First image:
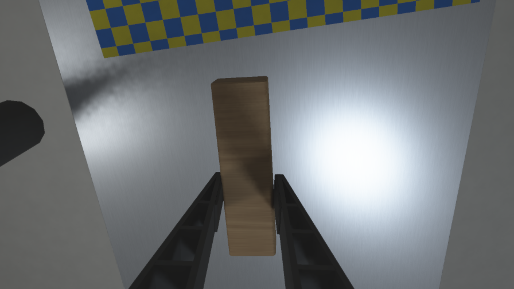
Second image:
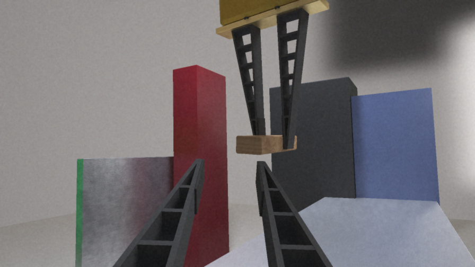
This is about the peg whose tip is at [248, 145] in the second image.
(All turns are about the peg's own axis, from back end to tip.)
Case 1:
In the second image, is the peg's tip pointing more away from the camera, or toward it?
Toward
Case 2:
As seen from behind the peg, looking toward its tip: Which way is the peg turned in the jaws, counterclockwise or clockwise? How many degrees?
5° counterclockwise
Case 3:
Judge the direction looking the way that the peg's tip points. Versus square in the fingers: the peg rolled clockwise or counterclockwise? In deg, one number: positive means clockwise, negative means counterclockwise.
-5
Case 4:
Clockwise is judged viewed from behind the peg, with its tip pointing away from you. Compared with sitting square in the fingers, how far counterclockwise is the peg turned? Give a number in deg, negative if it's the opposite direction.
5
